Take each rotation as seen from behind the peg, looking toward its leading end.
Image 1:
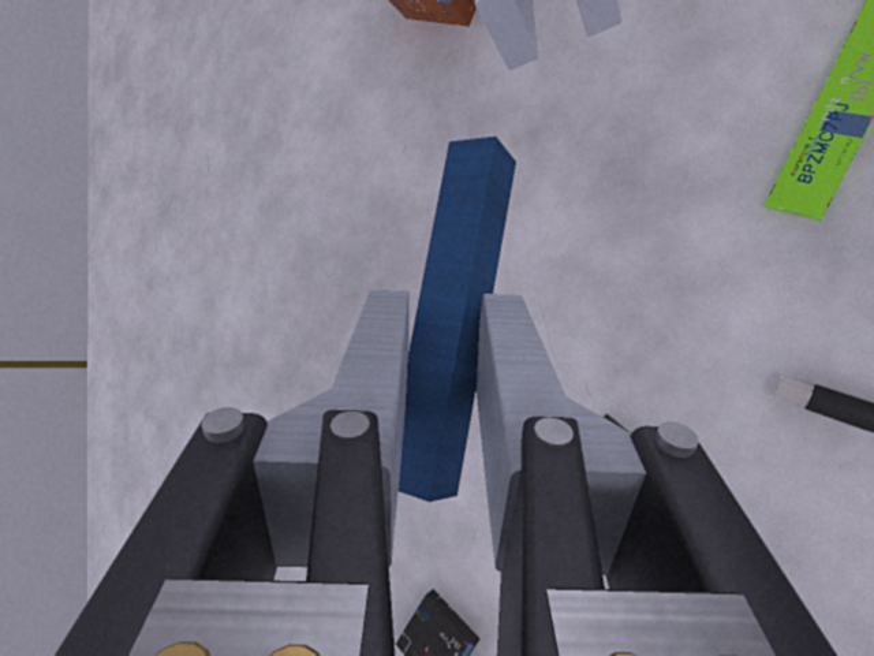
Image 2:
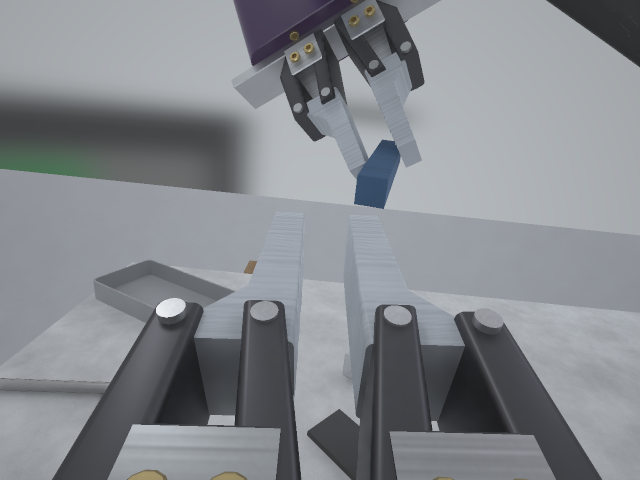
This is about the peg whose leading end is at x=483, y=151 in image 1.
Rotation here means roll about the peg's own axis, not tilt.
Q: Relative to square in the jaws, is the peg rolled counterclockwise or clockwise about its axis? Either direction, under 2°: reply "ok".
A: counterclockwise
